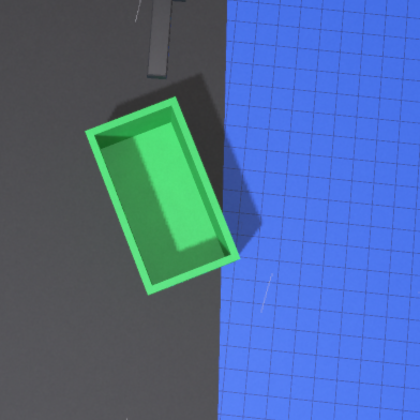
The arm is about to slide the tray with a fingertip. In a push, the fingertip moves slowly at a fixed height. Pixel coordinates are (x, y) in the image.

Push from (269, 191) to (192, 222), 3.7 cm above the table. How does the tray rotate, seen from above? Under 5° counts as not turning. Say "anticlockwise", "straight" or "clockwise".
clockwise
